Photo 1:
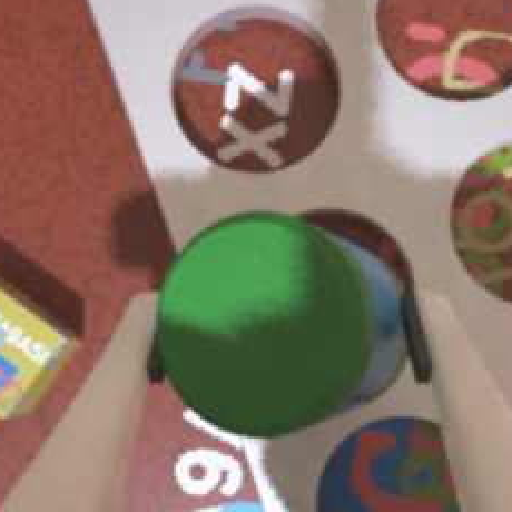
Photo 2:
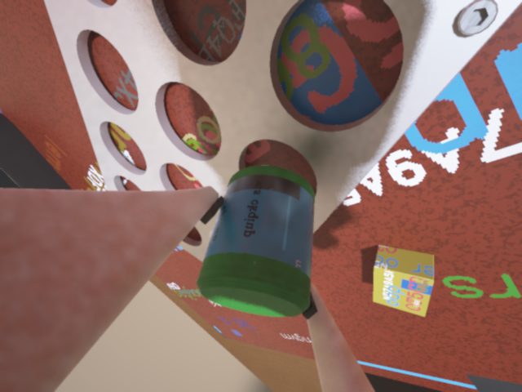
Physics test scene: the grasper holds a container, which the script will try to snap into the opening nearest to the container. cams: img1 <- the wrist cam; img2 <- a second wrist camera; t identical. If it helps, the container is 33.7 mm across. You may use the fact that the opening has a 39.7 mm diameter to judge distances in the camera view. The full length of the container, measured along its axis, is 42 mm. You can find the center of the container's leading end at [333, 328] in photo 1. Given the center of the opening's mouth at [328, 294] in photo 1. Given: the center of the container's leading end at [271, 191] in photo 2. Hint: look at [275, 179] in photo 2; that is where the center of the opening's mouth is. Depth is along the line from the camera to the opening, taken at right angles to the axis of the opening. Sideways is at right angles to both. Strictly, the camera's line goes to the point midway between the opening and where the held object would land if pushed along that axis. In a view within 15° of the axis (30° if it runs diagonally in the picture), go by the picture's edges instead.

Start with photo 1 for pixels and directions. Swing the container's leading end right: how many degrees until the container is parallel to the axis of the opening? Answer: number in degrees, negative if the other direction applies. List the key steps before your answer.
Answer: Leading end at [333, 328]
30 mm back along its center line: [278, 325]
If it were straight, that would be at [345, 320]
The difference has a component of 67.2 px left
At about 6.27 px/mm, that's 67.2 / 6.27 = 10.7 mm
Its rear end leans asin(10.7 / 30) = 21° that way, so its leading end points right
=> -21

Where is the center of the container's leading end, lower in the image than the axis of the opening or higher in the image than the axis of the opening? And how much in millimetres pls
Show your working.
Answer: Leading end at [333, 328], opening at [328, 294]
Gap along the axis ≈ 15.7 mm
Pushed straight in, it lands at [328, 331]
Its miss has a component of 37.7 px down in the image
Scale that way ≈ 4.38 px/mm
Offset = 37.7 / 4.38 = 8.6 mm
=> Lower, 8.6 mm

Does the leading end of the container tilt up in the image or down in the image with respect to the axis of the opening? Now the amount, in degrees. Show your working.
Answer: Leading end at [333, 328]
30 mm back along its center line: [278, 325]
If it were straight, that would be at [345, 320]
The difference has a component of 5.1 px down in the image
At about 6.26 px/mm, that's 5.1 / 6.26 = 0.8 mm
Its rear end leans asin(0.8 / 30) = 2° that way, so its leading end points up in the image
=> Up, 2°
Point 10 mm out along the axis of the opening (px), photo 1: [331, 289]
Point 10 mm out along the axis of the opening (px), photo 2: [265, 191]
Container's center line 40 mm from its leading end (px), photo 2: [251, 298]
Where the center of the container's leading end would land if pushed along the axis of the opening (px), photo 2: [287, 170]
